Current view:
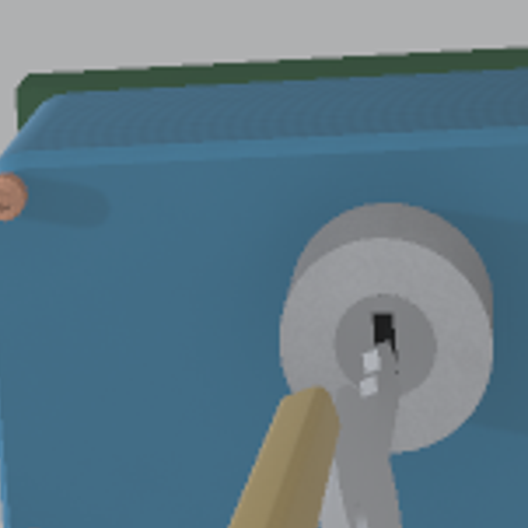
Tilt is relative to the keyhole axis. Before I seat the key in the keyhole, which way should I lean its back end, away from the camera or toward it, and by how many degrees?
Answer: Away from the camera, by 2 degrees.
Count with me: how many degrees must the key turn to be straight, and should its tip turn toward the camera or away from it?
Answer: 2 degrees, toward the camera.
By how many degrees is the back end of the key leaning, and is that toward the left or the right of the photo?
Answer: 2°, toward the left.
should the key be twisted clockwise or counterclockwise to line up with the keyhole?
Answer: clockwise
